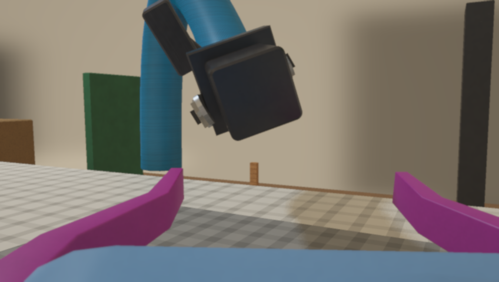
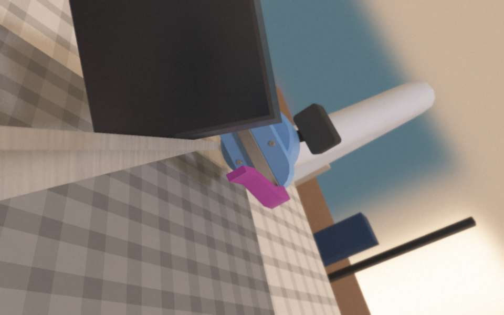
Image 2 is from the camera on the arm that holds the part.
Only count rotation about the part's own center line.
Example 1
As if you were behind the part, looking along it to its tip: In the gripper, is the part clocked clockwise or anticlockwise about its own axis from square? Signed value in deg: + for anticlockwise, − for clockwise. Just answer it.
12
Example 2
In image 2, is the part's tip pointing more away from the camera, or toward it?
Away
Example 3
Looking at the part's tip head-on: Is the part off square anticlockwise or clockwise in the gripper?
Clockwise
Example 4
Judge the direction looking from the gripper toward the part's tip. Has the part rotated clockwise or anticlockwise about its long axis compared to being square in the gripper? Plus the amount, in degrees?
Anticlockwise, 12 degrees
